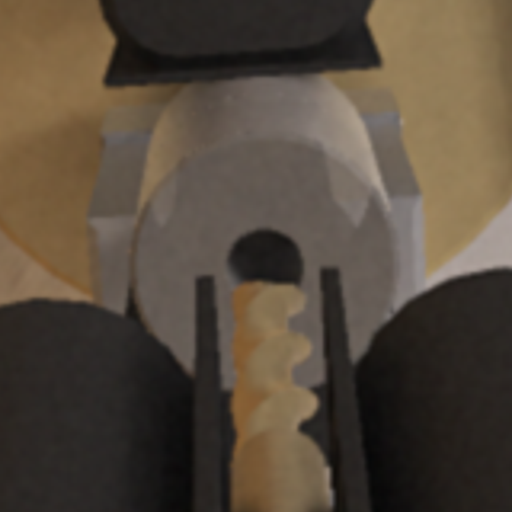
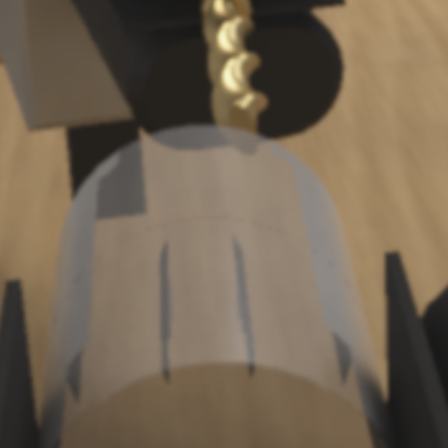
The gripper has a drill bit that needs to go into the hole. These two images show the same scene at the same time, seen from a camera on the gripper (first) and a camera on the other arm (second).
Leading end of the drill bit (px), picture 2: (243,130)
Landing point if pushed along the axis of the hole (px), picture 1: (263,212)
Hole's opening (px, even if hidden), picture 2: (201,262)
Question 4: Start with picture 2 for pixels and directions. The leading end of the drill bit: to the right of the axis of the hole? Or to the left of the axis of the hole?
Right
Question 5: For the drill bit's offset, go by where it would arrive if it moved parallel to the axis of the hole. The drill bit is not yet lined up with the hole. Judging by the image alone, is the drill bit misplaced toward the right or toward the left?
Toward the right
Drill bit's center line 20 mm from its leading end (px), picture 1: (275,407)
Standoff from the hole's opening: 22 mm
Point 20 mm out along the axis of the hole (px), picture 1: (269,352)
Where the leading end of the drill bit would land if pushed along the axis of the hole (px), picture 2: (261,255)
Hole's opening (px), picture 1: (264,267)
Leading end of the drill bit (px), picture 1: (268,299)
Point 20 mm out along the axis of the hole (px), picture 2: (193,146)
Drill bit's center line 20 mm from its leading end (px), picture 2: (231,44)
